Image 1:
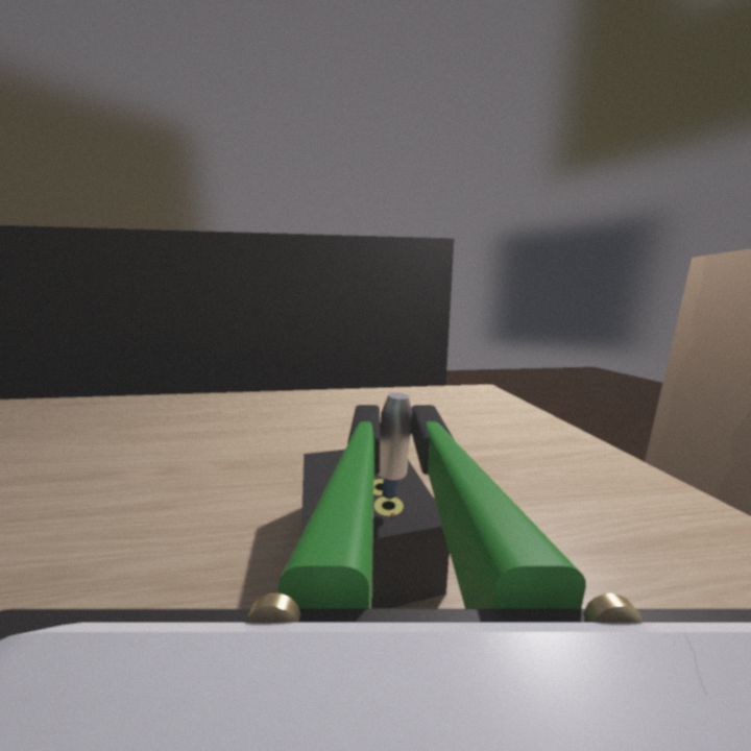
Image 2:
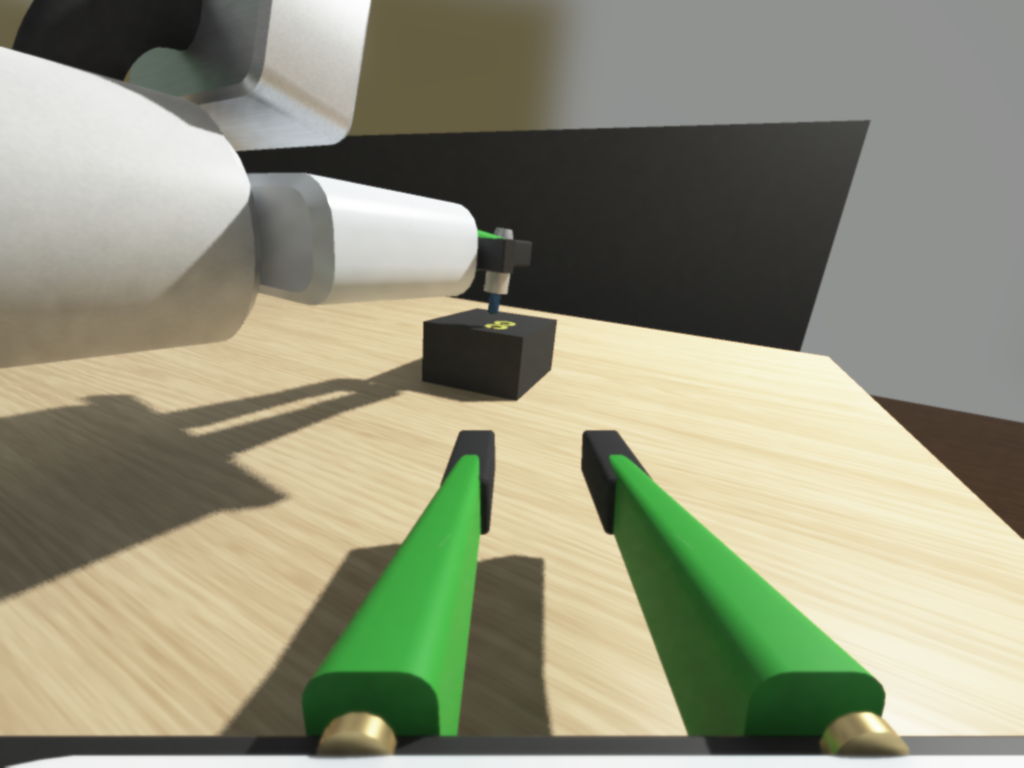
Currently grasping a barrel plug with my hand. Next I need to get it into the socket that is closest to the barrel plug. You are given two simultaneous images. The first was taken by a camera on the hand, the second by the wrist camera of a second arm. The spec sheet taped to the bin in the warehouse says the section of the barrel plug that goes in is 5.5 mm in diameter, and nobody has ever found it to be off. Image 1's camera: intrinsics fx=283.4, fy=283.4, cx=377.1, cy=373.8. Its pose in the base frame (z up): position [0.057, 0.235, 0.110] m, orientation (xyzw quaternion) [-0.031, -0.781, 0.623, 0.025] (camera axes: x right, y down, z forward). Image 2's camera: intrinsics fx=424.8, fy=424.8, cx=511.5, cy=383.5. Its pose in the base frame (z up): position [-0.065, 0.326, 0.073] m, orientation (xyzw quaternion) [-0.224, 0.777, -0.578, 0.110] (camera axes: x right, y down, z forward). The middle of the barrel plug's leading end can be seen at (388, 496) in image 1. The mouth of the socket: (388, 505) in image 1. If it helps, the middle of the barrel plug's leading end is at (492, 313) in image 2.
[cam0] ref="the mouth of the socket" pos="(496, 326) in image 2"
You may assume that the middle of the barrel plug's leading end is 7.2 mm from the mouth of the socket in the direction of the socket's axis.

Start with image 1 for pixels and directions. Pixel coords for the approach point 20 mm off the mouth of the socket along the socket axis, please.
(389, 460)
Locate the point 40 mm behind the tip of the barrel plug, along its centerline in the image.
(398, 397)
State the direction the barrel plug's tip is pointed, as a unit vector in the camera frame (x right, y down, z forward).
[-0.08, 0.97, 0.22]
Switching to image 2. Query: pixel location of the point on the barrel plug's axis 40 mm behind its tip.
(504, 230)
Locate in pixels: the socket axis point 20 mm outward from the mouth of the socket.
(499, 287)
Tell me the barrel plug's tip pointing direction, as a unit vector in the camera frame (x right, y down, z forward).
[-0.15, 0.93, 0.35]
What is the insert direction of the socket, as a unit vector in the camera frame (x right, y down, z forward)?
[-0.09, 0.95, 0.31]
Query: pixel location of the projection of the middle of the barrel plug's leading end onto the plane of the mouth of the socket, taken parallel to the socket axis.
(491, 327)
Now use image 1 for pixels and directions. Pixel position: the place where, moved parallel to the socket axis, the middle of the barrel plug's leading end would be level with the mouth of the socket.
(388, 512)
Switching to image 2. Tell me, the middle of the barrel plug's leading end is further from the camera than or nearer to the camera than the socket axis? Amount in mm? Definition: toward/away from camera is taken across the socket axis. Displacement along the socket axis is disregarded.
nearer, 3.1 mm
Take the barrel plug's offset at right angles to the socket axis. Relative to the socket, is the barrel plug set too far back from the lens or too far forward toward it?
Too far forward toward the lens, 3.1 mm.
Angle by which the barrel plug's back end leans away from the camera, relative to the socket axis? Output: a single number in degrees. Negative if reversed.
-3
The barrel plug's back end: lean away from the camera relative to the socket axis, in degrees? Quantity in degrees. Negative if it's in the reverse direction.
-3
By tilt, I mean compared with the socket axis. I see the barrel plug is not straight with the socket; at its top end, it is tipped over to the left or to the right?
It is tipped to the right.
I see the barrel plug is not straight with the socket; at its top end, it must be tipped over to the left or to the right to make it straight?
It must be tipped to the left.
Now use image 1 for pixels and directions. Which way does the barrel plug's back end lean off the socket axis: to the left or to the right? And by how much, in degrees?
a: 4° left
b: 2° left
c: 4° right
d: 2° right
c
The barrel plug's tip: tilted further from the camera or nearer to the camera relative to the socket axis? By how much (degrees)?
0°
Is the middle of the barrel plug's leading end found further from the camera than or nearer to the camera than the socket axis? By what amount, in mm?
nearer, 3.9 mm
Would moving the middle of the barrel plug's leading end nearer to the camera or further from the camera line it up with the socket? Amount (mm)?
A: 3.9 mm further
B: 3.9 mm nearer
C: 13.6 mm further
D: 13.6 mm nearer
A
